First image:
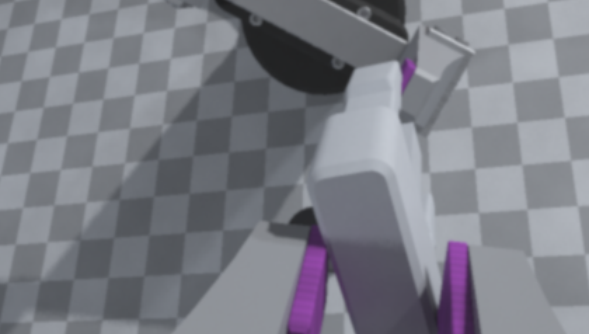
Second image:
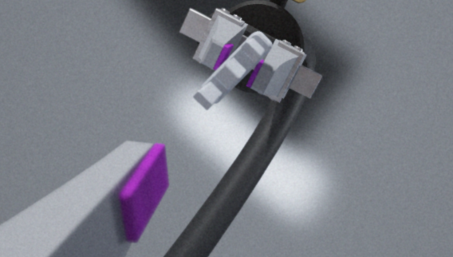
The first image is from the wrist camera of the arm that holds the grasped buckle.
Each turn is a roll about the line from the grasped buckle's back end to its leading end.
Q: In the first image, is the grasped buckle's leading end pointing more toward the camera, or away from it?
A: away
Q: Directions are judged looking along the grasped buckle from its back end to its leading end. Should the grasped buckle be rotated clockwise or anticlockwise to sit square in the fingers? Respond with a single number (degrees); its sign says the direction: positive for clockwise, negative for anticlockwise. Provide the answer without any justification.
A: +18.0
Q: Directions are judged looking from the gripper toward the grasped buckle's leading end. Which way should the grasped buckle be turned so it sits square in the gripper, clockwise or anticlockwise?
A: clockwise
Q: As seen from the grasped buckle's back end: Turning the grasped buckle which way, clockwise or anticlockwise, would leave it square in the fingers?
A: clockwise
